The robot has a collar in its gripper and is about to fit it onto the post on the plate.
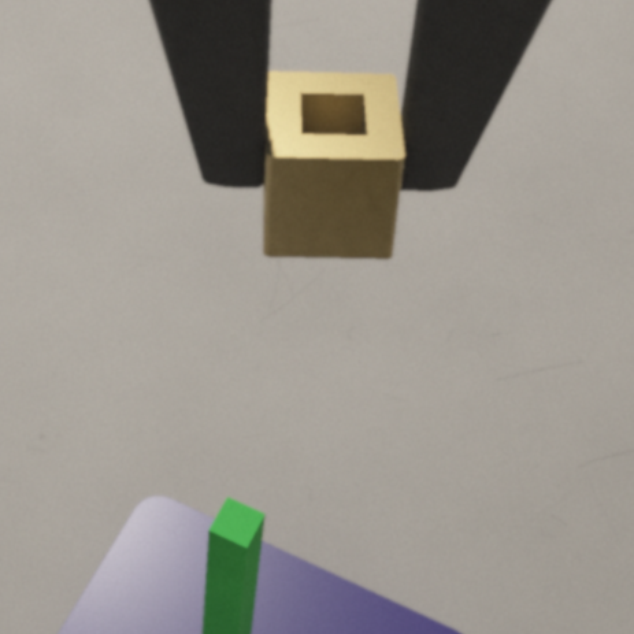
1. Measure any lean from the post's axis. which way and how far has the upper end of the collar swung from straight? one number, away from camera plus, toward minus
+5°
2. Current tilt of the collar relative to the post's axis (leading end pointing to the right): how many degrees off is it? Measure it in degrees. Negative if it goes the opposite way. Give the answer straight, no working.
2
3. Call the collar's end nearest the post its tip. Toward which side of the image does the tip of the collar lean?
Right
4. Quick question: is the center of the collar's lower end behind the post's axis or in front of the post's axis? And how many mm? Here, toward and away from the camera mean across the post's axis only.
0.8 mm in front
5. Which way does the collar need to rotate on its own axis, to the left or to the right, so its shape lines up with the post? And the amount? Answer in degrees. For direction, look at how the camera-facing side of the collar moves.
25° left
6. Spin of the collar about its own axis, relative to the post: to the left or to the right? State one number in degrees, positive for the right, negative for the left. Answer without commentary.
25
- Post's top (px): (237, 521)
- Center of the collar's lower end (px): (325, 215)
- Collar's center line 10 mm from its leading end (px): (330, 150)
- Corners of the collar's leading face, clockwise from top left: (262, 171), (384, 174), (393, 261), (262, 258)
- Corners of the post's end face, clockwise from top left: (227, 496), (265, 513), (246, 547), (208, 530)
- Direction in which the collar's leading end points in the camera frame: [-0.03, 0.77, 0.64]
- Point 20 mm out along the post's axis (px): (243, 448)
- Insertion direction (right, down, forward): [-0.06, 0.71, 0.70]
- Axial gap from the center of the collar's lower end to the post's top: 71.7 mm
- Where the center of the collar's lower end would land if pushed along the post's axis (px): (283, 532)
